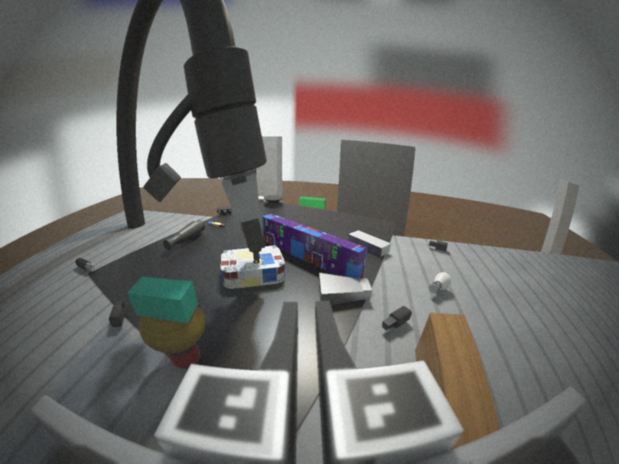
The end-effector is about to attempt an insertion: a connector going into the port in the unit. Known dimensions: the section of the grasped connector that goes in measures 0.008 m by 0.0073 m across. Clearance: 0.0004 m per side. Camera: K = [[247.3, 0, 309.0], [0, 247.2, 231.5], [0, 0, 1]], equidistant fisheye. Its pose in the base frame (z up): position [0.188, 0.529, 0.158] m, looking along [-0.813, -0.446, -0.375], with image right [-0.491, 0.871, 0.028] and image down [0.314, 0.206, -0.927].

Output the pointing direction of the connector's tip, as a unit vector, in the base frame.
[0.00, 0.00, -1.00]
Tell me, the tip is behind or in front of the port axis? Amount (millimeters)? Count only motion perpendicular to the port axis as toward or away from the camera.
Hard to tell from this view: probably between 4.0 mm in front and 7.0 mm behind. I'd look again from closer, or from another side.
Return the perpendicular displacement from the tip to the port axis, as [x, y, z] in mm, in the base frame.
[0.0, 0.0, 0.0]
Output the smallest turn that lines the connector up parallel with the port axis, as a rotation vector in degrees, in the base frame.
[0, 0, 0]
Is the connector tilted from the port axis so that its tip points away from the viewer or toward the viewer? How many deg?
Can't tell exactly from this view: somewhere between 30° toward and 9° away. I'd look again from closer, or from another side.
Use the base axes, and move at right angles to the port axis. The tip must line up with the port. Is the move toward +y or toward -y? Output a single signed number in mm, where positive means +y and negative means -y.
0.0
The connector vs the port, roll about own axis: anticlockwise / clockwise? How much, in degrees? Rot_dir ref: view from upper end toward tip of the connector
Hard to tell from this view: probably between 16° clockwise and 51° anticlockwise. I'd look again from closer, or from another side.
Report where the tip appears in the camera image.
[256, 259]
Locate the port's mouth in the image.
[256, 261]
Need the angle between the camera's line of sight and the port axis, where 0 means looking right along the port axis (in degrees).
61
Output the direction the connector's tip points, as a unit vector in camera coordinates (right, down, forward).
[-0.03, 0.93, 0.37]
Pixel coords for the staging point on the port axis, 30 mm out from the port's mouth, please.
[254, 237]
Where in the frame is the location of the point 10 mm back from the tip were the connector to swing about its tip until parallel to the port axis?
[255, 251]
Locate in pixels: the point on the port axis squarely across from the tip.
[256, 259]
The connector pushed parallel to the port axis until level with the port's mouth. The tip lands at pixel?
[256, 261]
